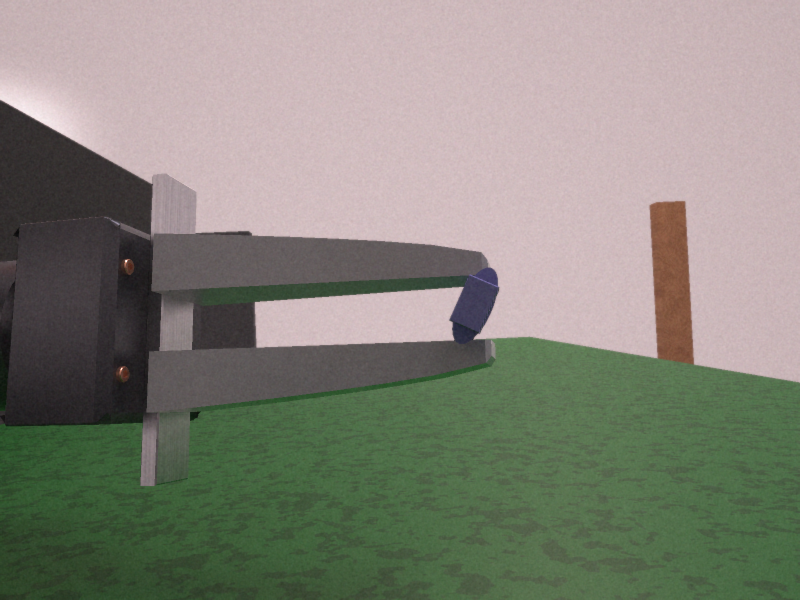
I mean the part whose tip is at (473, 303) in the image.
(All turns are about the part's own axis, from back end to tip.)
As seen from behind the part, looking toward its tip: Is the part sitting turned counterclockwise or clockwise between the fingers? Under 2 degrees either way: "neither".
Counterclockwise
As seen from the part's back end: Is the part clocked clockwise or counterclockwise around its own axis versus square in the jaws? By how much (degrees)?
26.2 degrees counterclockwise
